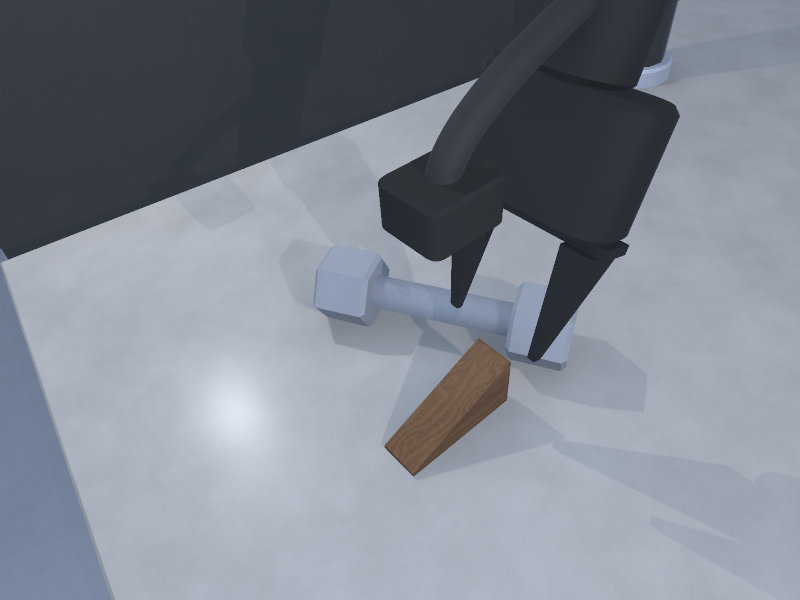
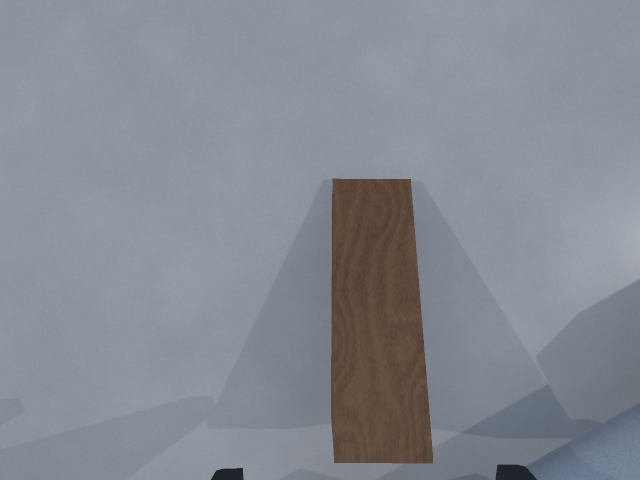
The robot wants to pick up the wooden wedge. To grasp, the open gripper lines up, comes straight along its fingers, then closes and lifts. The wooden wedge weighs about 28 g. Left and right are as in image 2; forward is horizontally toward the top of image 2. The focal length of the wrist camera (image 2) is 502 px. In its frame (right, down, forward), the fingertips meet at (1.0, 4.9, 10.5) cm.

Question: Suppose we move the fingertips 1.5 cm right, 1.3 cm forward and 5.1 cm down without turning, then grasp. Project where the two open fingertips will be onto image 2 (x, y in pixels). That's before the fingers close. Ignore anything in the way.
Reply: (315, 356) and (486, 353)

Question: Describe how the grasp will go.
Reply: It's held firmly, and lifts cleanly.

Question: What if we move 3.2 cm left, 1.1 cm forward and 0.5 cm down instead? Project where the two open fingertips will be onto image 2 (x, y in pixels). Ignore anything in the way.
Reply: (102, 416) and (344, 412)
